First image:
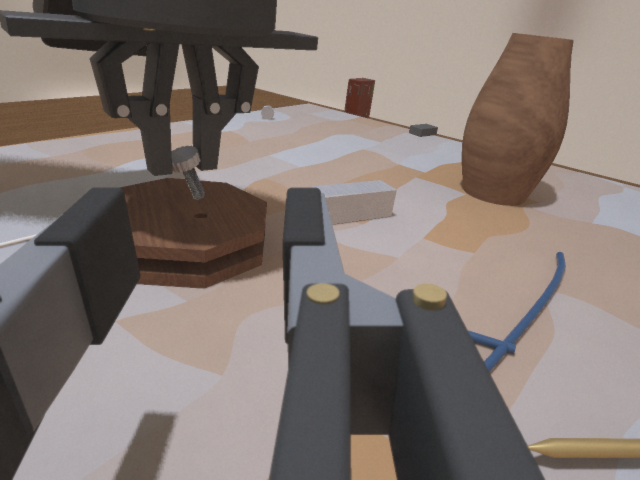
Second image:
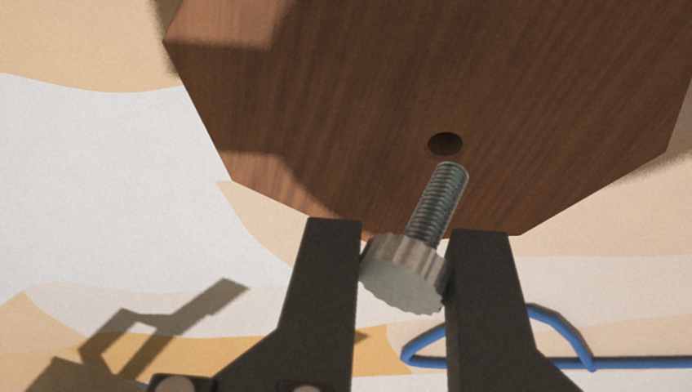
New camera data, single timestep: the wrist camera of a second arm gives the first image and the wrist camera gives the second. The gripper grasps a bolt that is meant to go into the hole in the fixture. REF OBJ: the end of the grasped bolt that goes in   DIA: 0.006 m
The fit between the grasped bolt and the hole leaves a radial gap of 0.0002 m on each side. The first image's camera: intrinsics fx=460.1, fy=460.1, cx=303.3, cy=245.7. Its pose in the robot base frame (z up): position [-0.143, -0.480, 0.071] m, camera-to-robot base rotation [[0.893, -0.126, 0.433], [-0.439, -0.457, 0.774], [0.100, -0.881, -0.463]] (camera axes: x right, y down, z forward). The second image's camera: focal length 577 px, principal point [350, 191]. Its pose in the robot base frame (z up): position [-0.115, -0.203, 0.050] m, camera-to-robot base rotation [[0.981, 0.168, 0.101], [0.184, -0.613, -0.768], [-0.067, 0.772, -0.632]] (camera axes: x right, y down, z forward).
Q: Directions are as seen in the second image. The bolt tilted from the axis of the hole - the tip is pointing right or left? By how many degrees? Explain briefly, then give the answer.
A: Tip at [453, 172]
20 mm back along its center line: [407, 266]
If it were straight, that would be at [459, 273]
The difference has a component of 51.0 px left
At about 6.7 px/mm, that's 51.0 / 6.7 = 7.6 mm
Its tail end leans asin(7.6 / 20) = 22° that way, so its tip points right
Answer: 22° right

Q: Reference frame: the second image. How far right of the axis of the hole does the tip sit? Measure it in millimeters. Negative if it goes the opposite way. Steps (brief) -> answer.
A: Tip at [453, 172], hole at [445, 147]
Gap along the axis ≈ 8.6 mm
Pushed straight in, it lands at [450, 136]
Its miss has a component of 6.1 px right
Scale that way ≈ 5.58 px/mm
Offset = 6.1 / 5.58 = 1.1 mm
Answer: 1.1

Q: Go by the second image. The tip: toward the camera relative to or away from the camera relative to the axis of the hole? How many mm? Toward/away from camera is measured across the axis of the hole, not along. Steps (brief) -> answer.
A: The second image: tip at [453, 172], hole at [445, 147]
The first image: tip at [199, 196], hole at [200, 214]
Let g be the gap along the axis, d the offset away from the second image's camera, and s the offset to the right in the second image
s ≈ 1.1 mm
In the second image it looks 4.4 mm out along the axis: 0.72 g + 0.69 d = 4.4
In the first image it looks 9.0 mm out along the axis: 0.91 g - 0.34 d + 0.24 s = 9.0
Solving: g = 8.6 mm, d = -2.6 mm
Answer: 2.6 mm toward
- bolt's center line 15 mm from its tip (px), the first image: [188, 170]
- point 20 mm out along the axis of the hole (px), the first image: [200, 176]
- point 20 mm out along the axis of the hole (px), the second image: [449, 236]
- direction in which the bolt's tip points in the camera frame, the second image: [0.44, -0.73, 0.52]
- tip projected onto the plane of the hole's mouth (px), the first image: [199, 212]

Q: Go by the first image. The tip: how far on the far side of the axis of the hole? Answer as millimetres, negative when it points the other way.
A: 2.8

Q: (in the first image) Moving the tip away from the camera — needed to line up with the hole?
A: no
